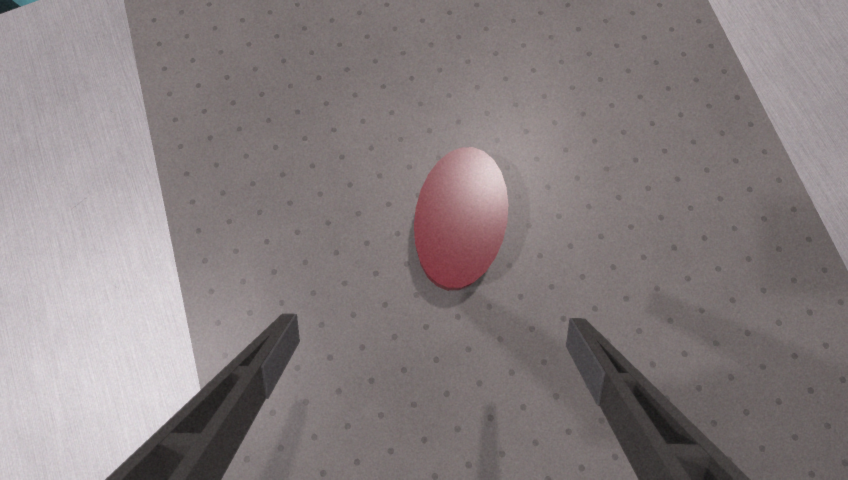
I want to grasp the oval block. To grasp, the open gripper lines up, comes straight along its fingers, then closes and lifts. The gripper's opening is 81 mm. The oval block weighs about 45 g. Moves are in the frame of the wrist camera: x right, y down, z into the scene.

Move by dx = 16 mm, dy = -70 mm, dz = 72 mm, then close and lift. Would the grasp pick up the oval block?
No.
